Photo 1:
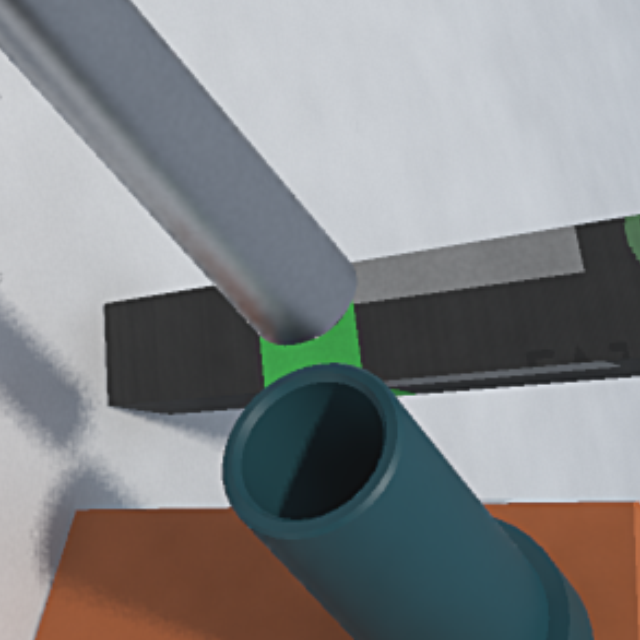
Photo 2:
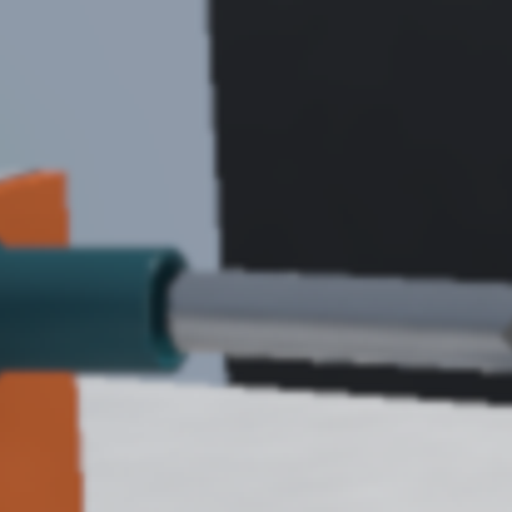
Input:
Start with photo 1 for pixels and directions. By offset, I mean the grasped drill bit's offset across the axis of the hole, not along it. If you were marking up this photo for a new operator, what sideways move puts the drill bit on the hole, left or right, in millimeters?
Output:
Left, 9 mm

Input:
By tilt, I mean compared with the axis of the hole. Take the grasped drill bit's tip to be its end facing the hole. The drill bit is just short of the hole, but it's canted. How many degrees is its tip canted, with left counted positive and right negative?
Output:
-2°

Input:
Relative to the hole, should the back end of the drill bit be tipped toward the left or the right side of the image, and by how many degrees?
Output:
Toward the right side, 2 degrees

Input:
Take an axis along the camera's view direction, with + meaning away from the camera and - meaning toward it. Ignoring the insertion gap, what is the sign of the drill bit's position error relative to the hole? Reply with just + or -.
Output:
+

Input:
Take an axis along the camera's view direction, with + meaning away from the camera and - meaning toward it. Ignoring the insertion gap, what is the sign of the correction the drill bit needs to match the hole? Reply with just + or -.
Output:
-
